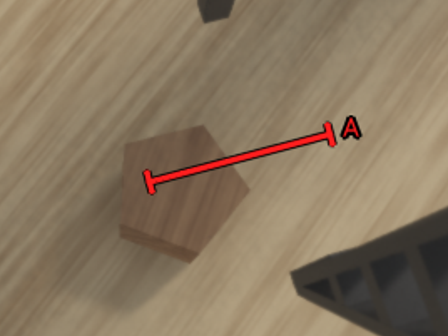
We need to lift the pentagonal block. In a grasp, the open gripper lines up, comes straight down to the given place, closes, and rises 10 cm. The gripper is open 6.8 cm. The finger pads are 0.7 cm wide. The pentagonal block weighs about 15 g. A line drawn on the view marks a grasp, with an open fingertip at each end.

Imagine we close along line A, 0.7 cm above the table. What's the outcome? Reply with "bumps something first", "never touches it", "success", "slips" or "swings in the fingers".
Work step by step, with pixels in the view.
Open fingertips: [149, 182] and [330, 134]
Way in: a finger hits the pentagonal block at [152, 179].
Answer: bumps something first
